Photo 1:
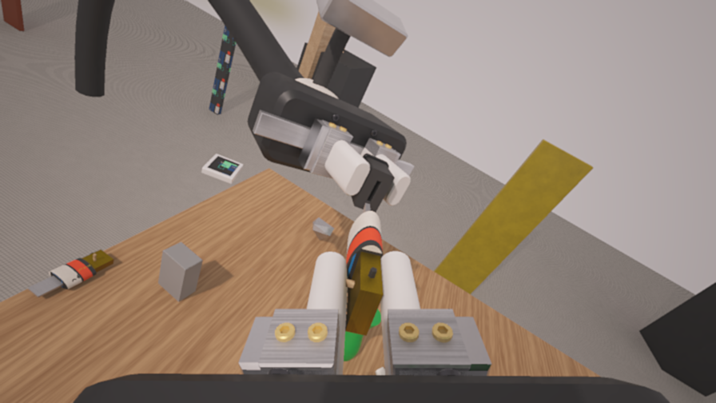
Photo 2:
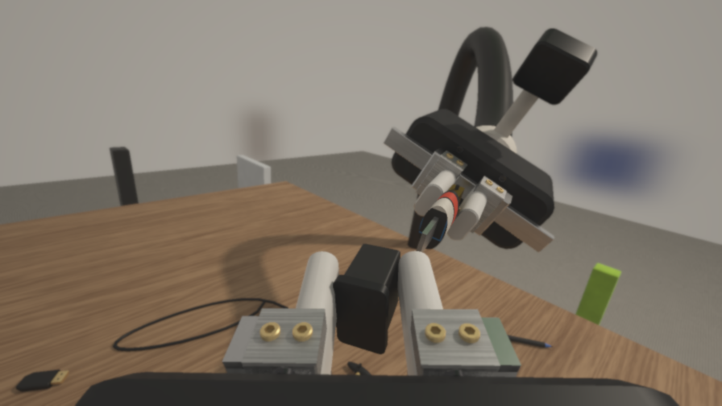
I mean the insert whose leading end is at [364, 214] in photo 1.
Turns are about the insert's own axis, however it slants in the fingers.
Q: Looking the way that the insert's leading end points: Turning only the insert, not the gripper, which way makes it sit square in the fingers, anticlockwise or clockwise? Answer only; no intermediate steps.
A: Anticlockwise
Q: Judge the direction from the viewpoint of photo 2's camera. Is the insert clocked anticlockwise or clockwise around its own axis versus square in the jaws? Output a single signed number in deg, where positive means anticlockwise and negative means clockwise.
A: 16
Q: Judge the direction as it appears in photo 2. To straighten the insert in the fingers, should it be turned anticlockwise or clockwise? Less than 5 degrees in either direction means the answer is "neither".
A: Clockwise
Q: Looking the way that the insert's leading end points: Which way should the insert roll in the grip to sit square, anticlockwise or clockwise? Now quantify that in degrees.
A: Anticlockwise, 16 degrees
